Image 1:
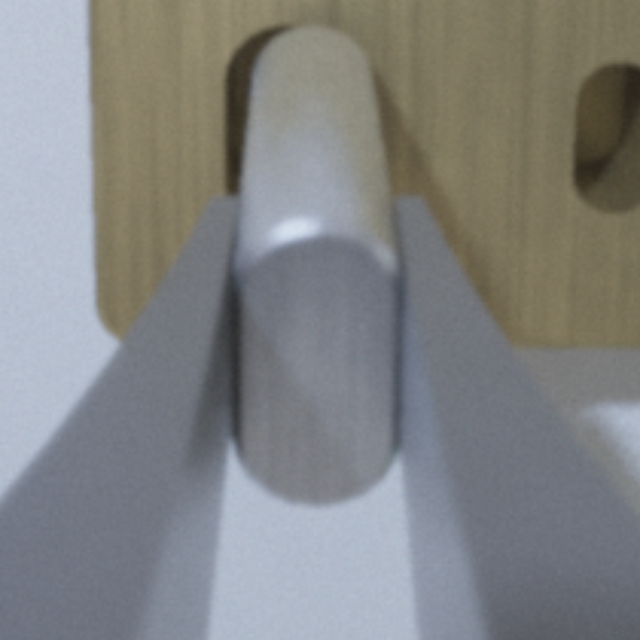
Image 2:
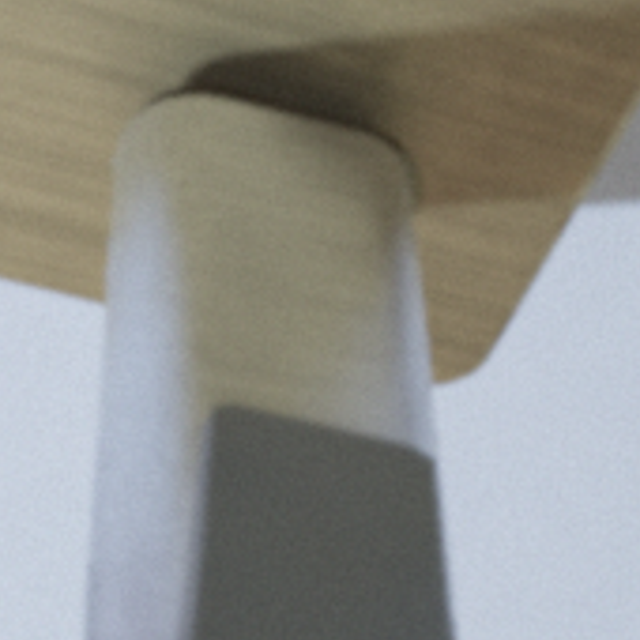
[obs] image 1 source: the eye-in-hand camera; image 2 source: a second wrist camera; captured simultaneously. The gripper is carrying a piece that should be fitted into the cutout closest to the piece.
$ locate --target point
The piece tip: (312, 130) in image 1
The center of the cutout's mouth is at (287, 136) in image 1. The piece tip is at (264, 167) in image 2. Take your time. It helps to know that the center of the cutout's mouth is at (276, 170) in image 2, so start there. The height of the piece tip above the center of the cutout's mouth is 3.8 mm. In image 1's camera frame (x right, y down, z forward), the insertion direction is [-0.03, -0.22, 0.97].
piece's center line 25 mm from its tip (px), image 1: (314, 209)
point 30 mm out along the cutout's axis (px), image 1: (280, 215)
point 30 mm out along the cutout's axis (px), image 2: (258, 403)
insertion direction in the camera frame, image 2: [0.00, -0.70, 0.72]
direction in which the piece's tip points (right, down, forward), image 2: [-0.06, -0.70, 0.71]
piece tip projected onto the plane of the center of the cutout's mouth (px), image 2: (266, 141)
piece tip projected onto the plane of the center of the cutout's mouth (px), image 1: (312, 122)
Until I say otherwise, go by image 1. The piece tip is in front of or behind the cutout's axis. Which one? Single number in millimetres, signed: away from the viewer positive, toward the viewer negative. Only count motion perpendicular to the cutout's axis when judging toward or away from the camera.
-2.1
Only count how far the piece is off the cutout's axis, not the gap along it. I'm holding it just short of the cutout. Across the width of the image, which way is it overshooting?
To the right.
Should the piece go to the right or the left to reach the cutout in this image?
The left
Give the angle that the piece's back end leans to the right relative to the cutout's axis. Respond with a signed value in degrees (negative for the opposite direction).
1.0
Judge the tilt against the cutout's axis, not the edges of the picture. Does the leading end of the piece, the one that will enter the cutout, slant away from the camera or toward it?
toward
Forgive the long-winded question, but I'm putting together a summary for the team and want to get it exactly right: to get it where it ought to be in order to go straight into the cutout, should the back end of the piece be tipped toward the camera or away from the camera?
Toward
